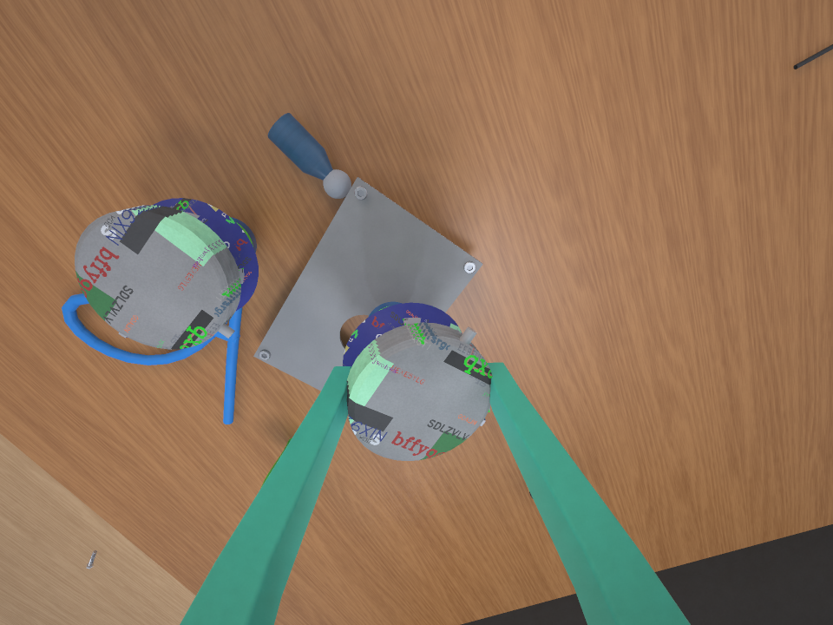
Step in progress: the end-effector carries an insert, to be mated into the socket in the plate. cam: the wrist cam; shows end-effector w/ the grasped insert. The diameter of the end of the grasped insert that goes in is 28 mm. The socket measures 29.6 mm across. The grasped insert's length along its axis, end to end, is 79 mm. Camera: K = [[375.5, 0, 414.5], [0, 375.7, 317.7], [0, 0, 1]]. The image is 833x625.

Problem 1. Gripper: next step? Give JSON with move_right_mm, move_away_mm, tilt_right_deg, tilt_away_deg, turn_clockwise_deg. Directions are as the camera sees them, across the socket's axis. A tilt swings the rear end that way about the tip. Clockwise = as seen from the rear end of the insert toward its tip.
{"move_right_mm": -13.1, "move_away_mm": 18.0, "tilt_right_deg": -12, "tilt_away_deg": 3, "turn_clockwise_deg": 0}
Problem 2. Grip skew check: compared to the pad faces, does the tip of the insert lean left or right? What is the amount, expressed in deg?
left, 12 degrees
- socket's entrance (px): (364, 336)
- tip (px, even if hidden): (389, 320)
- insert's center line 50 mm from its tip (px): (408, 366)
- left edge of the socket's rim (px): (339, 333)
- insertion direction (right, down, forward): [-0.02, -0.42, 0.91]
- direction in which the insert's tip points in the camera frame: [-0.23, -0.40, 0.88]
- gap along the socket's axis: 9.3 mm
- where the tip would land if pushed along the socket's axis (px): (390, 314)
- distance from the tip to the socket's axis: 22.2 mm
